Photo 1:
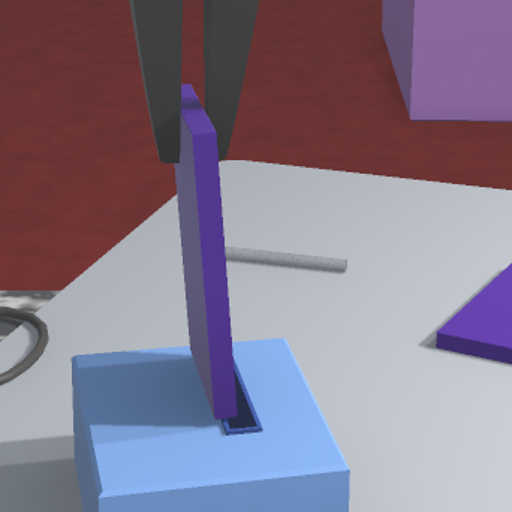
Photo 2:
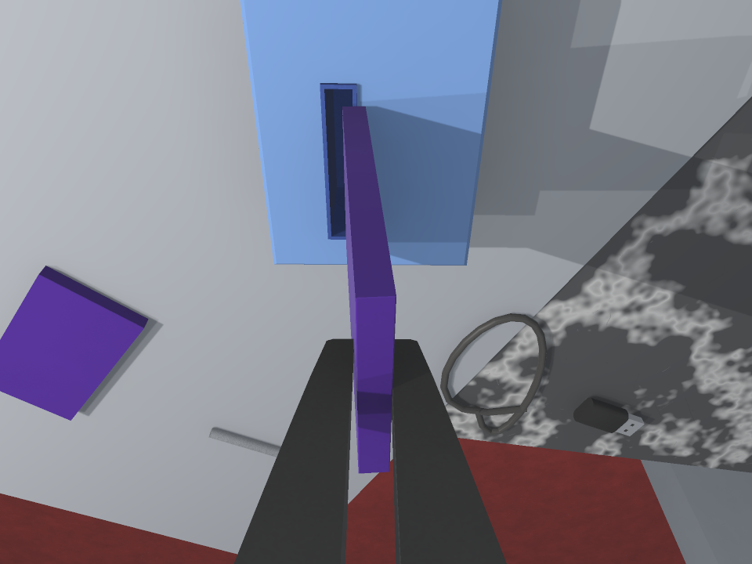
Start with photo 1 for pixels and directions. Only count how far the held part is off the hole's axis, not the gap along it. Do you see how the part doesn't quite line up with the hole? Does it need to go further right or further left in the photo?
It needs to go further right.

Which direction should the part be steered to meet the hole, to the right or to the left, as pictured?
It should be steered to the right.

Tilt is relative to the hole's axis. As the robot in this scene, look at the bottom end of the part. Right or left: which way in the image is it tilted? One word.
right

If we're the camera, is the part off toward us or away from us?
away from us

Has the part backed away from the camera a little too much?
Yes

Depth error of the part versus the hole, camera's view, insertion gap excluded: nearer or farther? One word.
farther
